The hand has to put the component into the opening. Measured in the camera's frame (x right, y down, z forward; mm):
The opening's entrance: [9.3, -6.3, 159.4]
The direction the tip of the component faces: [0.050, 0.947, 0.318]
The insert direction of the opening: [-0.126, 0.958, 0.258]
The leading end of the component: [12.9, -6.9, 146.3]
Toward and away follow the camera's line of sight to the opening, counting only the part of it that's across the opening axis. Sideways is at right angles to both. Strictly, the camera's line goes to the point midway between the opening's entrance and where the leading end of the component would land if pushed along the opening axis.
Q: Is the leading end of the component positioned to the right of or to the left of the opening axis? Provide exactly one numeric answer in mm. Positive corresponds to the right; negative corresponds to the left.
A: +4.3

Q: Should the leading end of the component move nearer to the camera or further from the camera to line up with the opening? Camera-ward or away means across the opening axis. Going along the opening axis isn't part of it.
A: Further

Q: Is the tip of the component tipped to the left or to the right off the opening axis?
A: Right

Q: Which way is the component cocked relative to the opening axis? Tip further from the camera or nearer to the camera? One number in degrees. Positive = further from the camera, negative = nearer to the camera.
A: +5
